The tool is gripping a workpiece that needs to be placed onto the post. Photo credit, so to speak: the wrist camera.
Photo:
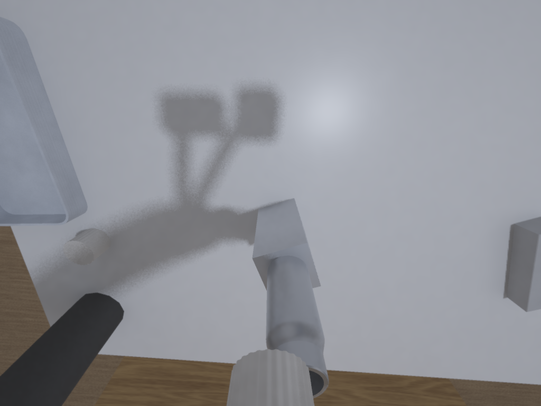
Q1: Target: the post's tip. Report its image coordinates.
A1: [299, 384]
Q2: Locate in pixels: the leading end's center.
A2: [270, 374]
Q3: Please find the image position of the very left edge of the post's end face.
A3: [271, 385]
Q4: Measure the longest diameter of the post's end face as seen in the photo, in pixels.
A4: 56
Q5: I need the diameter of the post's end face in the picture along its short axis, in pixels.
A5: 34
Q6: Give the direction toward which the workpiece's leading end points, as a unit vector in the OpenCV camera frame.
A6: [0.00, -0.38, 0.93]
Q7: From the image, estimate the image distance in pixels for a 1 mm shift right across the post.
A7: 2.1
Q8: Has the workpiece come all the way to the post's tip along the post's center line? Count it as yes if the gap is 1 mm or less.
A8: no
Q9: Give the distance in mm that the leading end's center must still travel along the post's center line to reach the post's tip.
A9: 3 mm
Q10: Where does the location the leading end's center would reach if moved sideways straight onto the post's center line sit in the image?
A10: [300, 392]
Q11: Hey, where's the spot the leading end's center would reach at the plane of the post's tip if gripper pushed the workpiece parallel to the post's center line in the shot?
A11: [270, 366]
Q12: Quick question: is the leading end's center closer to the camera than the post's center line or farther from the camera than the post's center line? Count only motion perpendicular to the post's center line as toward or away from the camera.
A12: closer
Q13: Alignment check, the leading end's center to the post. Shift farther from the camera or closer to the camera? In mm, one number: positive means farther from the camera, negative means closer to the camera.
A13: 14
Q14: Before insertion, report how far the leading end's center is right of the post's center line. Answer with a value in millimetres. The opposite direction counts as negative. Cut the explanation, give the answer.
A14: -13
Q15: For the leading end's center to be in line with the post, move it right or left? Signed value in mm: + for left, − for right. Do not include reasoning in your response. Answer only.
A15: -13
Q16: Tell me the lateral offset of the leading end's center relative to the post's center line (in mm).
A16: 19
